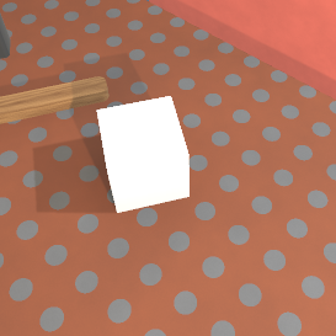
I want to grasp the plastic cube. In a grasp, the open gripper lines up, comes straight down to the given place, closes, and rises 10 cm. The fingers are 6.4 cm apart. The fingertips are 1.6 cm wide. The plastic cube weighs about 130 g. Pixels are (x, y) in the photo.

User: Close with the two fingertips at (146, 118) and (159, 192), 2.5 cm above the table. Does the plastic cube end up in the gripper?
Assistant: Yes.
